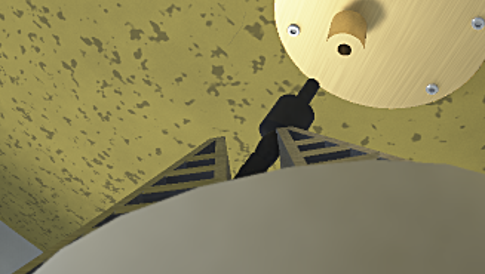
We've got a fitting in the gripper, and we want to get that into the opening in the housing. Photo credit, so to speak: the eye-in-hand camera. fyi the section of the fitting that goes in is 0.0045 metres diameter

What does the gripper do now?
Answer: Tilt the fitting's rear end 13° right and 3° toward the camera, pivoting on its tip. Shift the fitting 7 mm right and 3 mm away from the camera. Then guide it straight in.
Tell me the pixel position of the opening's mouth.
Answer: (344, 49)
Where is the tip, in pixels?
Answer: (313, 83)
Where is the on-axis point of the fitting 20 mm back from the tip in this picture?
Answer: (283, 127)
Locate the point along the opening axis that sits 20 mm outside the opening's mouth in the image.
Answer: (336, 87)
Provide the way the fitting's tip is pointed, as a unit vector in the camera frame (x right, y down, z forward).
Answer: [0.55, -0.63, 0.54]
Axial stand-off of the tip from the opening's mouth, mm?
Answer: 24 mm
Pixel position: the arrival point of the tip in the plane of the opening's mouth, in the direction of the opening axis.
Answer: (325, 39)
